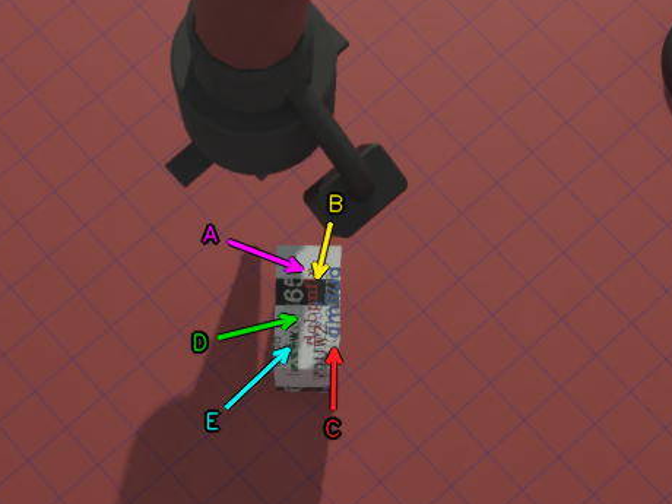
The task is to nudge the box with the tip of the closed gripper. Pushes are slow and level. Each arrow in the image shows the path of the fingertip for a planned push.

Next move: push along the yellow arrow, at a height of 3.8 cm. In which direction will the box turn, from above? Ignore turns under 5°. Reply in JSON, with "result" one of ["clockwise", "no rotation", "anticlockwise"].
{"result": "no rotation"}

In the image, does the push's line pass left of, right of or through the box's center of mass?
Through it

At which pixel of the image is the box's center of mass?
[307, 321]

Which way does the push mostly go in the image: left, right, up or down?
down
